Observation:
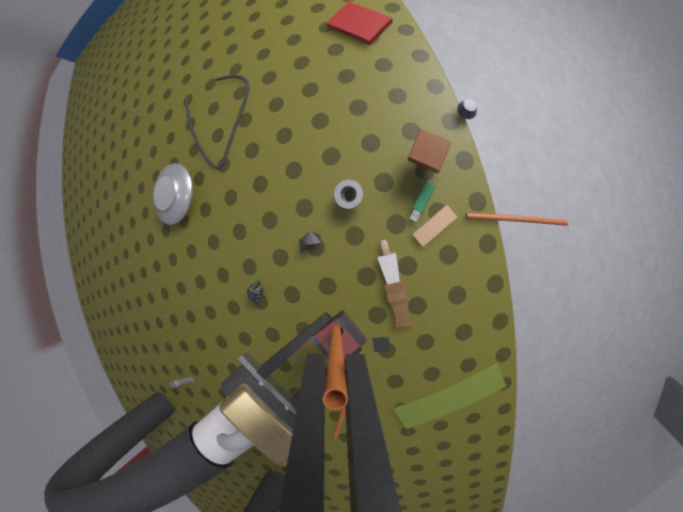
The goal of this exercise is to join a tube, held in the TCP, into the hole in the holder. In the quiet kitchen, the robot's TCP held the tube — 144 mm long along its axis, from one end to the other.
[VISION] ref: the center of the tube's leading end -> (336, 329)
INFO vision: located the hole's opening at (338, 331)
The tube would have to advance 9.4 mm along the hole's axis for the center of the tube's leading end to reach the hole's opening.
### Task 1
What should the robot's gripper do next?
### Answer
Shift the tube 0.0025 m right and 0.0032 m down in the image. Then slide it straight in.

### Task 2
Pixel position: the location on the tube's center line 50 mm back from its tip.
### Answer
(336, 341)

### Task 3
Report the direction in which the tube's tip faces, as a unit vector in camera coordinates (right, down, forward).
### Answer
[-0.02, 0.13, 0.99]

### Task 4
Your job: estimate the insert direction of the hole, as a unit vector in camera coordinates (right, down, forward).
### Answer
[-0.05, 0.11, 0.99]

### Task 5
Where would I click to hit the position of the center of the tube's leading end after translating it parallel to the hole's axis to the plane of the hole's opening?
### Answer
(335, 327)
